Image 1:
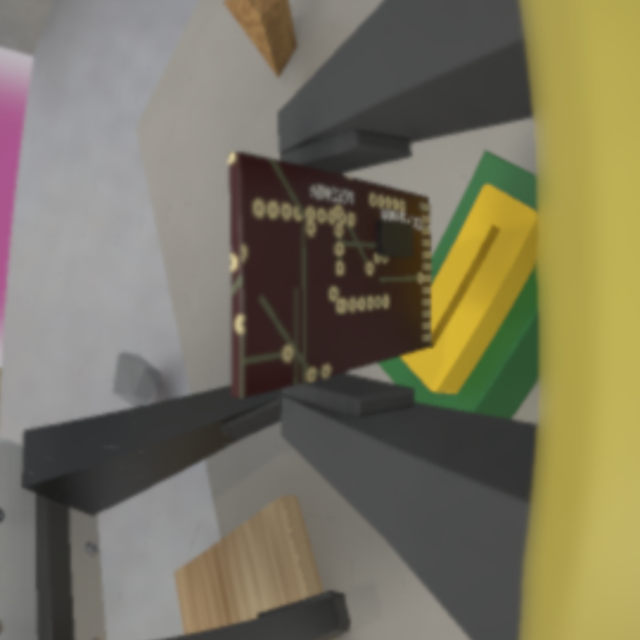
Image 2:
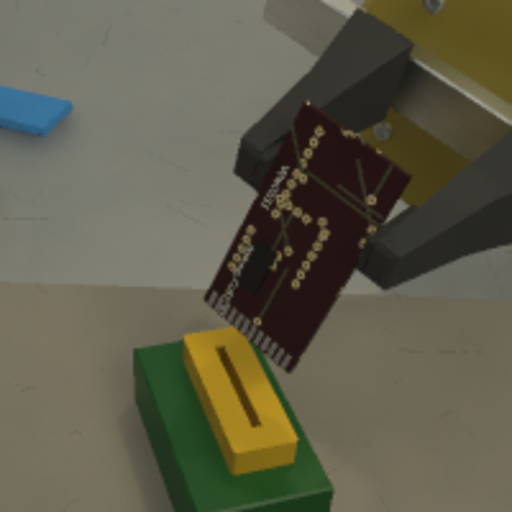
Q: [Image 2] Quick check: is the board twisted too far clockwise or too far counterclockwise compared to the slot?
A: counterclockwise

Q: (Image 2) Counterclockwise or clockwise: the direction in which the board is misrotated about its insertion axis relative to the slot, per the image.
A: counterclockwise

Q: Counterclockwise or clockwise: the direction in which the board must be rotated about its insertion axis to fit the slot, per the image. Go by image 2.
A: clockwise

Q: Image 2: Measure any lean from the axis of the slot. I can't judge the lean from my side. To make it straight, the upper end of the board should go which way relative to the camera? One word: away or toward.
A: toward

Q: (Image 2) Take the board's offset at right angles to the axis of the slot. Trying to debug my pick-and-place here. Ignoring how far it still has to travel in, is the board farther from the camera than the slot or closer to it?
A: Farther

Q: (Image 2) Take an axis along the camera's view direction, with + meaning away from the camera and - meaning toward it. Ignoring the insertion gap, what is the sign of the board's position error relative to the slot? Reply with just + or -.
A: +

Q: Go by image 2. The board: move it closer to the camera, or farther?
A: Closer

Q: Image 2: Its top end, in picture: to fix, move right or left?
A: left

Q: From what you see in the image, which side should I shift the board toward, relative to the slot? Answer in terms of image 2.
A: The left
